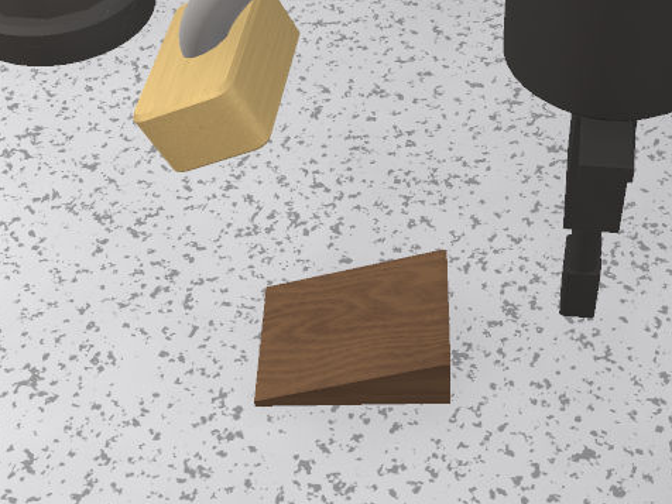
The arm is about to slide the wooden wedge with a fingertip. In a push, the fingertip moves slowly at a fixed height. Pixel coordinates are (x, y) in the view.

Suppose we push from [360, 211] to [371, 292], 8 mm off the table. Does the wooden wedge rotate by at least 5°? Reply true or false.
false
